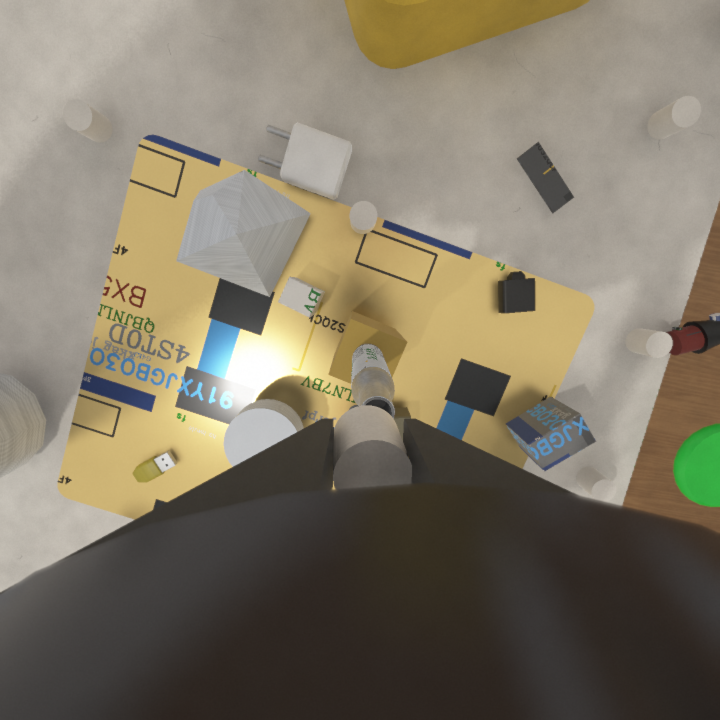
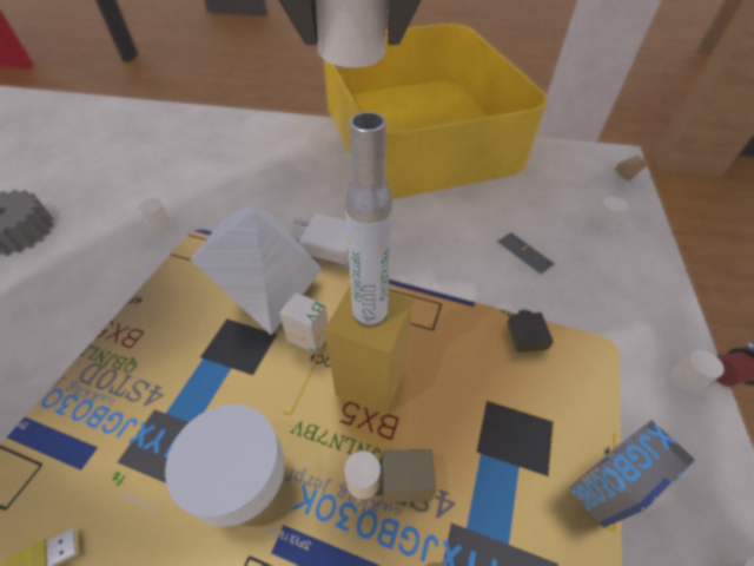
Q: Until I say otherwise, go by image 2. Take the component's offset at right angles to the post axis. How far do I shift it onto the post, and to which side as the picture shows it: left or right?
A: 4 mm to the right
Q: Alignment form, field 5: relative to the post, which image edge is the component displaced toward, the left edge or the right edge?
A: Left edge
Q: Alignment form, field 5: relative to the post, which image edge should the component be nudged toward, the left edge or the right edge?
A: Right edge
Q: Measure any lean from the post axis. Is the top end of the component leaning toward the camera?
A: Yes
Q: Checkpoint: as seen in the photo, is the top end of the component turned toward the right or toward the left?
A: right
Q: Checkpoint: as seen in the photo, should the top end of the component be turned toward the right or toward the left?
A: left
